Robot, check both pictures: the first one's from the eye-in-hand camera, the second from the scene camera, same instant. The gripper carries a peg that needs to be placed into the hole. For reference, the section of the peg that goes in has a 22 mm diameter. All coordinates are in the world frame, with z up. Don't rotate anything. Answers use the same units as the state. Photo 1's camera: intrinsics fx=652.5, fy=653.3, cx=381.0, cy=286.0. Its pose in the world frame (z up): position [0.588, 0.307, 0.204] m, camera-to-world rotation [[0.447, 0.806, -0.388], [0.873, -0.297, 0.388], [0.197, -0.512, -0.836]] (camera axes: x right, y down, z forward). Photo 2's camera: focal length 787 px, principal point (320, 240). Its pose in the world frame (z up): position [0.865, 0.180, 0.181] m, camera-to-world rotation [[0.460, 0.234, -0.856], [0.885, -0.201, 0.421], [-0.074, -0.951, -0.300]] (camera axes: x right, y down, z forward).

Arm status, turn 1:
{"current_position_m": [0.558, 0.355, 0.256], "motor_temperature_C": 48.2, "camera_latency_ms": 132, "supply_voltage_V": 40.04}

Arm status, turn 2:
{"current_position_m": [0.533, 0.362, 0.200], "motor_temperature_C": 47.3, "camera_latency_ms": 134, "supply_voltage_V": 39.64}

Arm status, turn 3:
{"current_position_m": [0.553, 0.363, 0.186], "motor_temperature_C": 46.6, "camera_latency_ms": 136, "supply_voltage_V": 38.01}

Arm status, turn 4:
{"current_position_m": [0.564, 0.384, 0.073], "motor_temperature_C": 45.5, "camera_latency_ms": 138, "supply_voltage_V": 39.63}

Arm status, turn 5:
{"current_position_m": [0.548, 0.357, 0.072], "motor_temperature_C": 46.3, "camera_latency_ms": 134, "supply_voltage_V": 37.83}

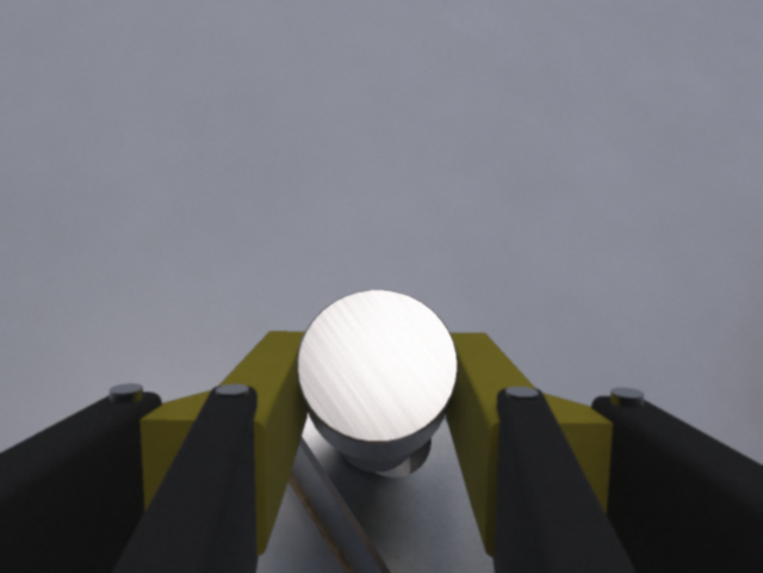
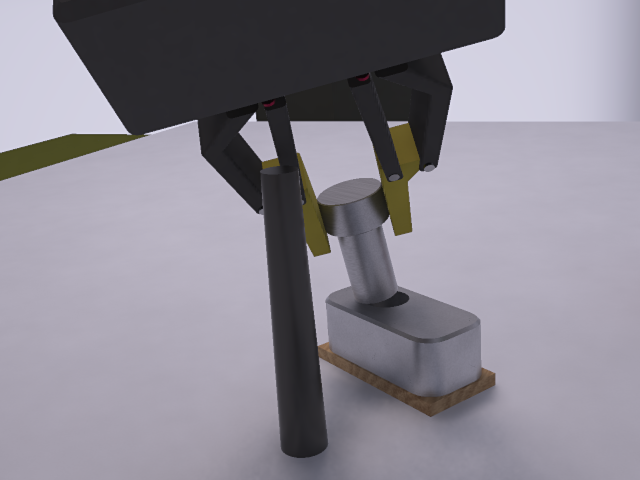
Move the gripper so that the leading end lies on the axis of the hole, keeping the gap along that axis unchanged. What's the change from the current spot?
[0.002, 0.004, 0.000]
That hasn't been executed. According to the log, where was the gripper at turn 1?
[0.558, 0.355, 0.256]
